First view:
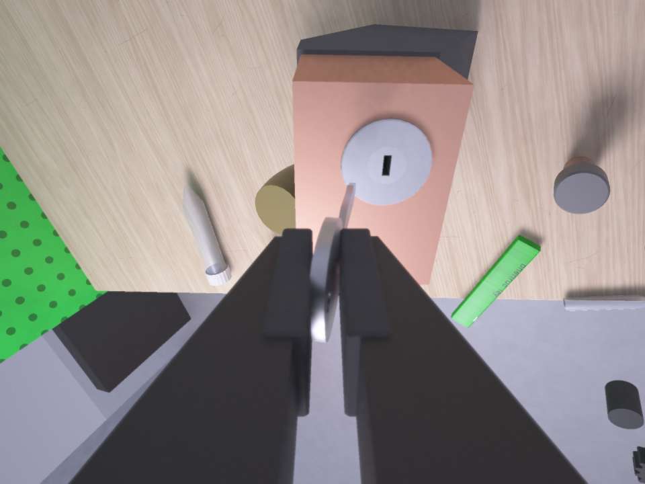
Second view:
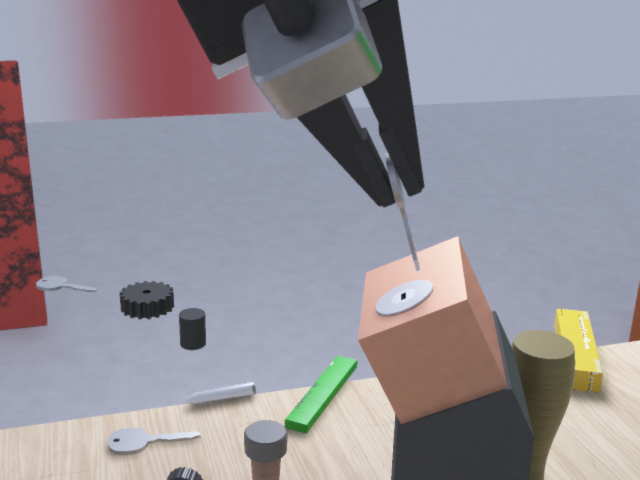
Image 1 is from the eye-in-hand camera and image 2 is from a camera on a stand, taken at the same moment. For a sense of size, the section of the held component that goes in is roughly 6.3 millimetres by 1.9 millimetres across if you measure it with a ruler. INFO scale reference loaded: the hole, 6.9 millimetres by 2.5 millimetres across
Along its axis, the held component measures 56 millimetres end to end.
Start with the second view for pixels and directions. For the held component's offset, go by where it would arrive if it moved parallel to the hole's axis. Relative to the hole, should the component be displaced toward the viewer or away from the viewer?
Toward the viewer

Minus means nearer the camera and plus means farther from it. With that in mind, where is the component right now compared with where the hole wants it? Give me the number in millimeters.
+1 mm

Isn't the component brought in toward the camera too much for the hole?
No

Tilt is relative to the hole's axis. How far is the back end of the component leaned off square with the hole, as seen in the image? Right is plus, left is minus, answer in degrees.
10°

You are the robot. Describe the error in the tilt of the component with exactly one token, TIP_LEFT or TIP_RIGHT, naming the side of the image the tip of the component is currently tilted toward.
TIP_LEFT

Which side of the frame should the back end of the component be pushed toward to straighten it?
Left

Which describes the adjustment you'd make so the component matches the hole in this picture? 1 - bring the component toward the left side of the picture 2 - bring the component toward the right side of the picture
1

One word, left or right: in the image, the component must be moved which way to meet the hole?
left
